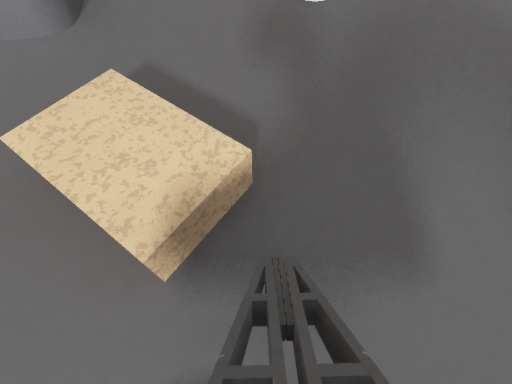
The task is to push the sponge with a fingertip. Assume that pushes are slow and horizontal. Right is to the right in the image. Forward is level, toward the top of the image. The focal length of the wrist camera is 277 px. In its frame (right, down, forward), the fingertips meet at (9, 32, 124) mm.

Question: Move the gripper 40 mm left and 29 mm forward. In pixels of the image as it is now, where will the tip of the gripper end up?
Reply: (195, 206)

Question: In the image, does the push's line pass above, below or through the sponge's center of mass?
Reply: Through it

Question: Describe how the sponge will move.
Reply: It slides along with almost no turn.

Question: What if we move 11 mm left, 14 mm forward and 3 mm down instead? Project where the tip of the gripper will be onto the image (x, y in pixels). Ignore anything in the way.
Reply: (253, 236)
